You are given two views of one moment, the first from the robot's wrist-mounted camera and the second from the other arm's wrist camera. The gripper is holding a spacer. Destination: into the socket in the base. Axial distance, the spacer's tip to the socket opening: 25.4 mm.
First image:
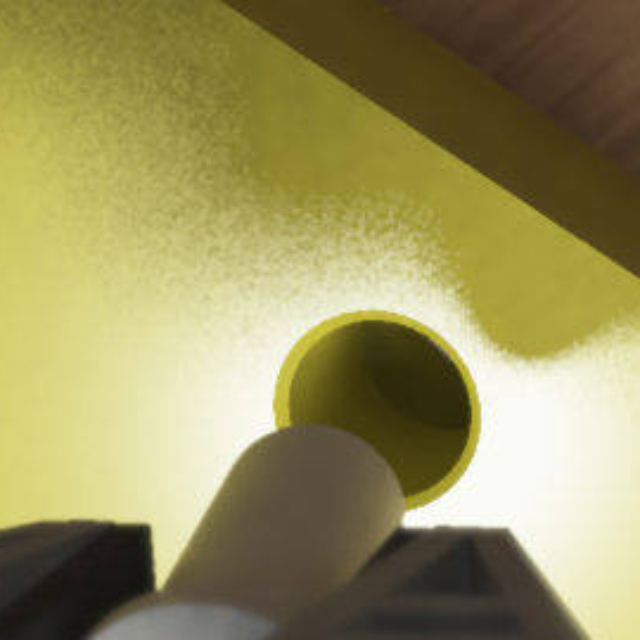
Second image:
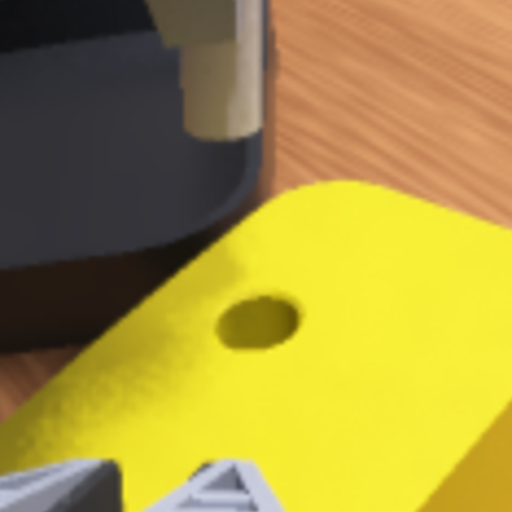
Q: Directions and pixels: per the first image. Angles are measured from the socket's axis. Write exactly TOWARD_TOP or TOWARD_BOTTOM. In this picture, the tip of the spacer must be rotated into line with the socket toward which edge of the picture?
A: TOWARD_BOTTOM
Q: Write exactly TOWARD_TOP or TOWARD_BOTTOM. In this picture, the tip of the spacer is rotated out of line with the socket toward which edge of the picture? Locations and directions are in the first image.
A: TOWARD_TOP
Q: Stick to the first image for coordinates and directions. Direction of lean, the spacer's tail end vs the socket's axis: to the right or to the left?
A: Right
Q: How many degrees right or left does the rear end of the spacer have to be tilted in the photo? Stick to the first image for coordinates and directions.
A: 5.0° left.
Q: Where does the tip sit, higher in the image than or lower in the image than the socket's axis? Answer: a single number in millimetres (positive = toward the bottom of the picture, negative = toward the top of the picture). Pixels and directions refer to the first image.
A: -0.9
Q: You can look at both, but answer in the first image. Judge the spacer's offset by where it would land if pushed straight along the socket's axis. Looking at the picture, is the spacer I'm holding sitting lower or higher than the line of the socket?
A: higher
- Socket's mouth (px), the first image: (377, 413)
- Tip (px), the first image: (313, 509)
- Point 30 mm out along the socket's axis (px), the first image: (226, 552)
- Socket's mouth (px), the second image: (256, 319)
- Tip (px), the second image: (222, 123)
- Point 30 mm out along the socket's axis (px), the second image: (221, 98)
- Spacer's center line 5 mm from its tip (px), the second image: (221, 81)
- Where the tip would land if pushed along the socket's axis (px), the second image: (251, 304)
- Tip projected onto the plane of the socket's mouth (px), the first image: (426, 398)
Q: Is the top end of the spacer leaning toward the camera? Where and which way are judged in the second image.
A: No
